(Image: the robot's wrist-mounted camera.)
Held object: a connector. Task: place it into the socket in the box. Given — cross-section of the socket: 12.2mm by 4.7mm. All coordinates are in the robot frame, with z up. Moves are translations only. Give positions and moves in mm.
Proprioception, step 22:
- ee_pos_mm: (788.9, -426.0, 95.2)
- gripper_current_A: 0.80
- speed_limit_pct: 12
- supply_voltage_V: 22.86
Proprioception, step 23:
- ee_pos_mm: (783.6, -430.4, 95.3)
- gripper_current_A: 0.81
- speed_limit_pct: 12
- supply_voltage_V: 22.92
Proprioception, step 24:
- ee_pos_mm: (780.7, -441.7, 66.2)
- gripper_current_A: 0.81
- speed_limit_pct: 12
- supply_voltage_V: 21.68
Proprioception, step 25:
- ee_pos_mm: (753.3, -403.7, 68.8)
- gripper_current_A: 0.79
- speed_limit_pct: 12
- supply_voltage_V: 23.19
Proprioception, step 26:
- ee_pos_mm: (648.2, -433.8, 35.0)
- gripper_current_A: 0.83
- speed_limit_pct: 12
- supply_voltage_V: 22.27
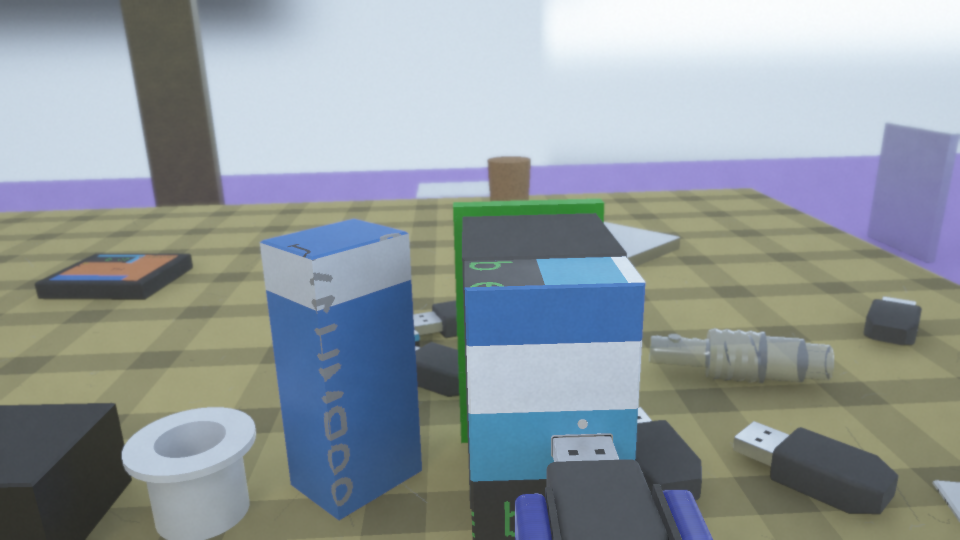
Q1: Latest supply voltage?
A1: 22.27 V
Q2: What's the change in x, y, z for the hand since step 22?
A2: (-140.7, -7.8, -60.2)
